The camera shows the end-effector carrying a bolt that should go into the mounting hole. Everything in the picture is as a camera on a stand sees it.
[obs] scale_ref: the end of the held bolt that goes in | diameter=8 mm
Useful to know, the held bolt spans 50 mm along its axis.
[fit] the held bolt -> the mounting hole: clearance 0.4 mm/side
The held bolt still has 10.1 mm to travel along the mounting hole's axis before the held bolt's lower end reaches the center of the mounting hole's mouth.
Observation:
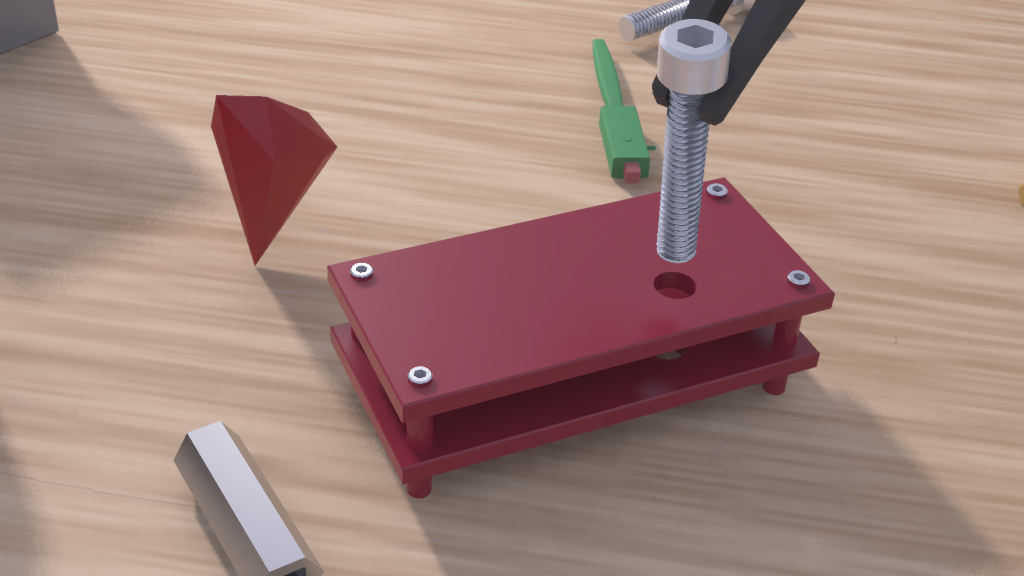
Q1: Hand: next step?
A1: Swing the bolt's top 2.7° to the right and 5.5° away from the viewer, pivoting on its lower end. Move the bolt 0.8 mm to the right and 2.0 mm away from the viewer. Then slide it straight in.
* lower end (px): [676, 251]
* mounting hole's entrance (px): [675, 285]
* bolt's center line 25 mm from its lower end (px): [685, 151]
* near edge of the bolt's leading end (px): [674, 264]
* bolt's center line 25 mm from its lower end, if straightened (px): [692, 144]
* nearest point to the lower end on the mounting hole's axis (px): [681, 245]
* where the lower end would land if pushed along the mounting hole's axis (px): [670, 290]
